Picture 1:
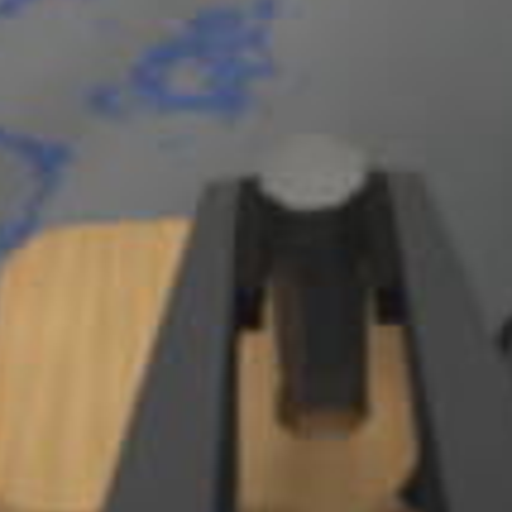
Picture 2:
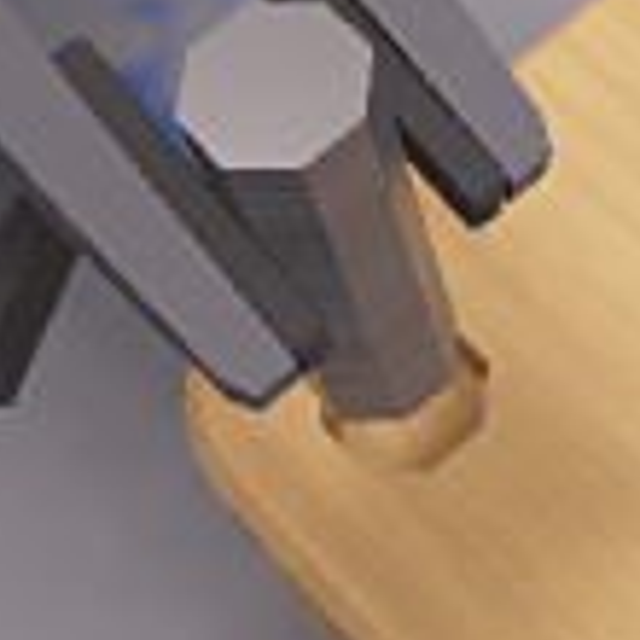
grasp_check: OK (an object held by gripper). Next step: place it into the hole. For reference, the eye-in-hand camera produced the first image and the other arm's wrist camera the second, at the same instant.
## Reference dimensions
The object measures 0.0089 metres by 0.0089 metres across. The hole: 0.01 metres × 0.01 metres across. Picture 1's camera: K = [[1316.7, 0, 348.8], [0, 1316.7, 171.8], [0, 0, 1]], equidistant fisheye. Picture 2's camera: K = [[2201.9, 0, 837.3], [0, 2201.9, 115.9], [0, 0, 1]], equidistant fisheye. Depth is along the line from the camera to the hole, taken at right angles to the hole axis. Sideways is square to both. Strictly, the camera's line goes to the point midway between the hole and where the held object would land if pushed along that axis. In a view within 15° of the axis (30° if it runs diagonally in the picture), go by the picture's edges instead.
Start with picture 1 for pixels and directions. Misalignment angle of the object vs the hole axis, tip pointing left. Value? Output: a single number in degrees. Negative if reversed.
0
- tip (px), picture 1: (324, 372)
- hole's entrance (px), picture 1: (322, 404)
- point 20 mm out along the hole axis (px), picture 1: (315, 279)
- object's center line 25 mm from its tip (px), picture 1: (313, 199)
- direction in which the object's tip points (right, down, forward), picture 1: [0.02, 0.72, 0.70]
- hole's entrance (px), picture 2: (403, 392)
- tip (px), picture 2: (378, 350)
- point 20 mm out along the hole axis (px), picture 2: (339, 234)
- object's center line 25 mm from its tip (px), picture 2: (289, 123)
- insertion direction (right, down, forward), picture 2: [-0.01, 0.51, 0.86]
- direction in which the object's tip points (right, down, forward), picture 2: [-0.01, 0.52, 0.85]
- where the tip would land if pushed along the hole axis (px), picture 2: (396, 393)
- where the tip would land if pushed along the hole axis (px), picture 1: (326, 406)
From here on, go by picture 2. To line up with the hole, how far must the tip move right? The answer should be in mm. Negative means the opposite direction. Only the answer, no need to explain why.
0.4
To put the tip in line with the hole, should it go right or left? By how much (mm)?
right, 0.4 mm
